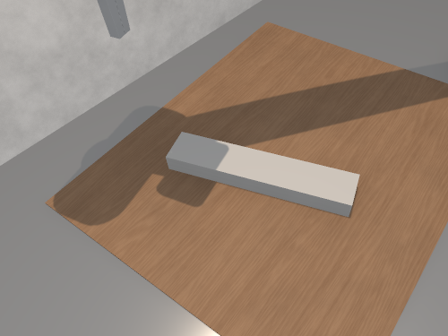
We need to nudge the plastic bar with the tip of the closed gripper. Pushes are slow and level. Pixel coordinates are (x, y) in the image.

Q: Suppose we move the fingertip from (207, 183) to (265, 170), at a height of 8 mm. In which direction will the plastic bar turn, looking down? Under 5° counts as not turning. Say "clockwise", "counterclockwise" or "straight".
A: clockwise
